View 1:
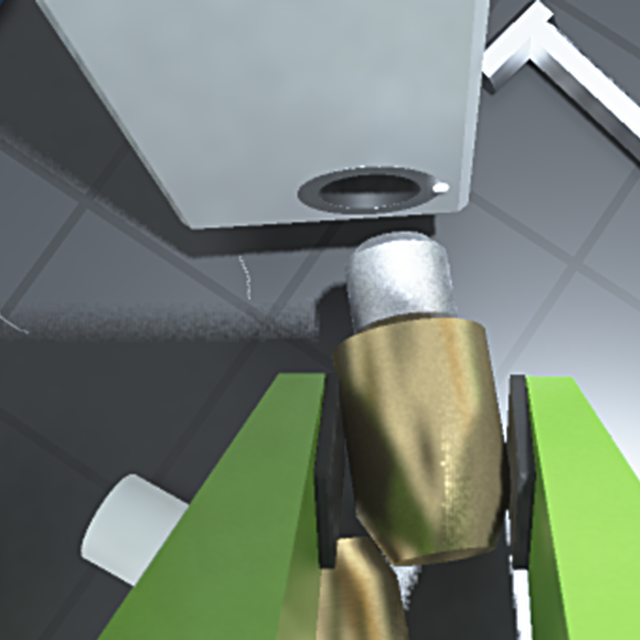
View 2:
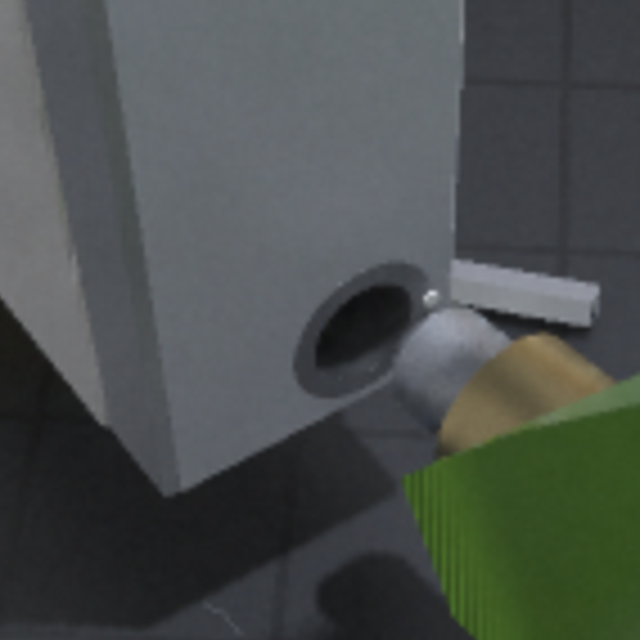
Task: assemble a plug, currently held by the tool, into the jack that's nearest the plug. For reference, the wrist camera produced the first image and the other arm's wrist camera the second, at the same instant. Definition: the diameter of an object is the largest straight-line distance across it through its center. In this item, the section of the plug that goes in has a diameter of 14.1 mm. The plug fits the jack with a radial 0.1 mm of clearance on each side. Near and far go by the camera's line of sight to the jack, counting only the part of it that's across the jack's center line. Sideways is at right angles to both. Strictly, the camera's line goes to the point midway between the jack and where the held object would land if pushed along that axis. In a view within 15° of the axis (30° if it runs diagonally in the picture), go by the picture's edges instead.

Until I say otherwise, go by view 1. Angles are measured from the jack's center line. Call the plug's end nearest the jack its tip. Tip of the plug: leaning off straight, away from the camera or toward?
Away
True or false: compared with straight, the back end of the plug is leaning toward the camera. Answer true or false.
true
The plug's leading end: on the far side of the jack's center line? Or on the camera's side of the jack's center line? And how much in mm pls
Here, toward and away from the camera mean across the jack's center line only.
3.2 mm to the camera's side
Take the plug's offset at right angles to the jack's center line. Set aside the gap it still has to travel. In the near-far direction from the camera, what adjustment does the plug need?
Move it farther from the camera.
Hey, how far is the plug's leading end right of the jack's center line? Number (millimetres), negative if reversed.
2.7
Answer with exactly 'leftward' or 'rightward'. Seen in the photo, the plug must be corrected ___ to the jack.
leftward
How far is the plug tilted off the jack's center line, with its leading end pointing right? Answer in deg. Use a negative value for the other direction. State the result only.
-5
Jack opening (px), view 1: (369, 191)
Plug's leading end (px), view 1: (392, 246)
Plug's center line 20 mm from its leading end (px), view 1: (416, 386)
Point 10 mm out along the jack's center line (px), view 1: (374, 261)
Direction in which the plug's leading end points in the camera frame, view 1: [-0.16, -0.97, 0.19]
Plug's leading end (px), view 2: (424, 350)
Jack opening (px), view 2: (363, 332)
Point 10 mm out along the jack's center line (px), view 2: (410, 383)
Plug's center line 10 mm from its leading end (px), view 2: (481, 395)
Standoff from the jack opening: 8.9 mm
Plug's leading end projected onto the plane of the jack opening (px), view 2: (382, 304)
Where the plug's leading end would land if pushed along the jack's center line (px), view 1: (388, 183)
